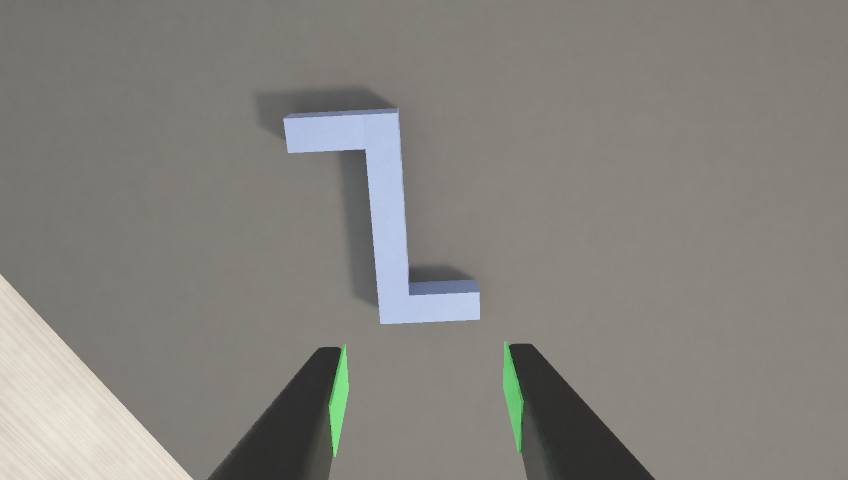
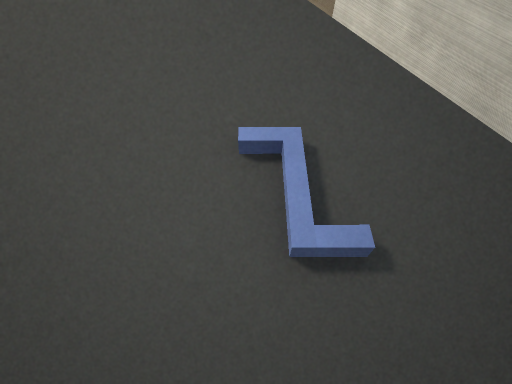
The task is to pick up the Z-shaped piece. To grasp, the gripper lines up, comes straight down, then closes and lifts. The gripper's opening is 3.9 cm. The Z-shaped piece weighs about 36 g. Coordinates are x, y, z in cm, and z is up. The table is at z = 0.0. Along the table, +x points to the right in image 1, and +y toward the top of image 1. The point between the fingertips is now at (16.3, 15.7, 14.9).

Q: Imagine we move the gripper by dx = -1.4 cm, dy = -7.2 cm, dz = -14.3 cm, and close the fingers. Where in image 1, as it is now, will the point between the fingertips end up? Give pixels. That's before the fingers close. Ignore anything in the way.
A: (395, 331)

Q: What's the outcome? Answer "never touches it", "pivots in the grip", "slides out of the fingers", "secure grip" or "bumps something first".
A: never touches it

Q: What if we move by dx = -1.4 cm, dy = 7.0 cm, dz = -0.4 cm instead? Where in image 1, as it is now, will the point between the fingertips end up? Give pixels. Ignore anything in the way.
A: (359, 73)

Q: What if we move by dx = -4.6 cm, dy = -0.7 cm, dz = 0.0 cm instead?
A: (242, 390)

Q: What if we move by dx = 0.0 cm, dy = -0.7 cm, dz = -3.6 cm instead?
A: (424, 321)

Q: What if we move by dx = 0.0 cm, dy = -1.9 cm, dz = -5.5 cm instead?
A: (423, 324)
